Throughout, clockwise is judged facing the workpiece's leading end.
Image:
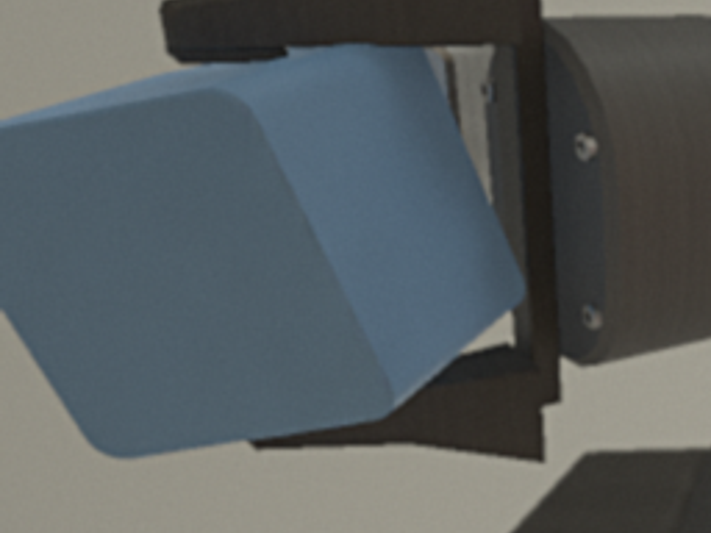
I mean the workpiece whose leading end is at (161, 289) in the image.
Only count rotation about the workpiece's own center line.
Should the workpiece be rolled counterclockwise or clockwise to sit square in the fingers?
Clockwise
